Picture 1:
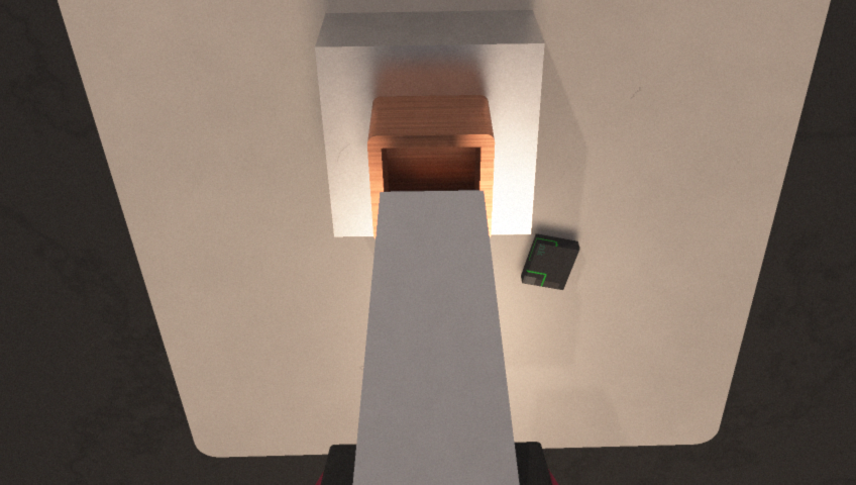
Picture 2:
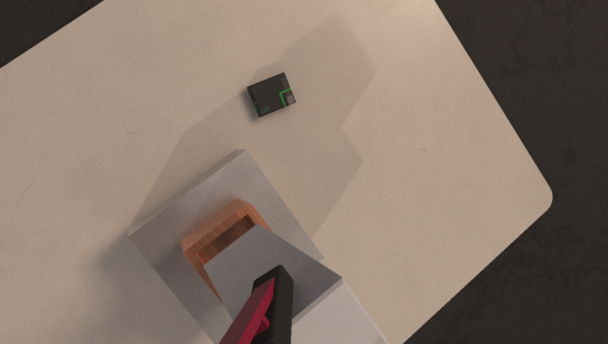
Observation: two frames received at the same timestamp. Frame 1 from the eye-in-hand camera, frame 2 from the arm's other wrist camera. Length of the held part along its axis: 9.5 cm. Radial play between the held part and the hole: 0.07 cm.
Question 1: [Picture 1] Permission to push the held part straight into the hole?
Yes. It's lined up and straight, so push it straight in.
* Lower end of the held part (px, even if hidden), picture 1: (432, 232)
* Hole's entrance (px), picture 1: (431, 190)
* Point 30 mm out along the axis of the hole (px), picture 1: (432, 250)
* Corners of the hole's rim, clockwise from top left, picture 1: (381, 148), (481, 146), (478, 229), (385, 231)
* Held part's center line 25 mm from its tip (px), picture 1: (433, 290)
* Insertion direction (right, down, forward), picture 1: [0.00, -0.57, 0.82]
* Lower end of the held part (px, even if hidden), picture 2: (250, 269)
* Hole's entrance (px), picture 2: (241, 258)
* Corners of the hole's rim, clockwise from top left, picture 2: (195, 254), (247, 213), (284, 263), (234, 303)
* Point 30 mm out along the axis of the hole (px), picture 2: (254, 274)
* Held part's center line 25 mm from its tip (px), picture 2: (264, 285)
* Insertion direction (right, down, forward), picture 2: [-0.29, -0.05, 0.96]
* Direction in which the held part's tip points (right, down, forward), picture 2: [-0.29, -0.04, 0.96]
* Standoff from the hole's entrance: 22 mm
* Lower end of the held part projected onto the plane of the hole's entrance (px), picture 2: (240, 258)
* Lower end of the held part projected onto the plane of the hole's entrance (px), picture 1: (431, 189)
